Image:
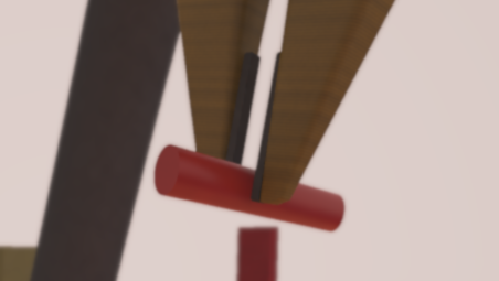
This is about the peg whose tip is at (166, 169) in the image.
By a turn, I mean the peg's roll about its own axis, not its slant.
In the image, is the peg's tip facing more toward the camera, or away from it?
Toward
